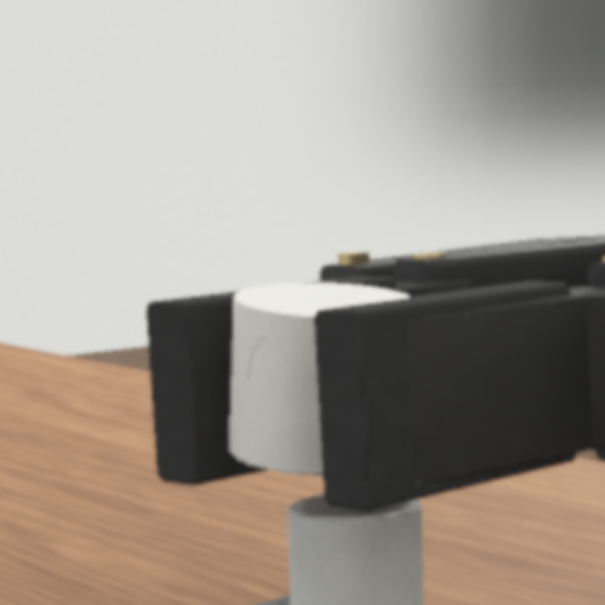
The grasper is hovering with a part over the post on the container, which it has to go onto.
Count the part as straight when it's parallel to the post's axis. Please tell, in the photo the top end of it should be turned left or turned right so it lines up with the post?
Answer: left
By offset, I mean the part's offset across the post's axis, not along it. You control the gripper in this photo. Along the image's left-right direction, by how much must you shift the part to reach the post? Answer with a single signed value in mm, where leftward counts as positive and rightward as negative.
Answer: -3.8 mm
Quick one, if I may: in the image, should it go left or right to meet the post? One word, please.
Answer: right
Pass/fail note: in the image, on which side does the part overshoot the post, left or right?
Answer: Left
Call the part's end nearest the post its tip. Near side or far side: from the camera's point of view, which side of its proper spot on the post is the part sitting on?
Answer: Near side
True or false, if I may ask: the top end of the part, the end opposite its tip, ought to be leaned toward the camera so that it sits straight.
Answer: False
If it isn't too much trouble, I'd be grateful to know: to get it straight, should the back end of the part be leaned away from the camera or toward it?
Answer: Away
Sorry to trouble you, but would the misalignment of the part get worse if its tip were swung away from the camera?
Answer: Yes
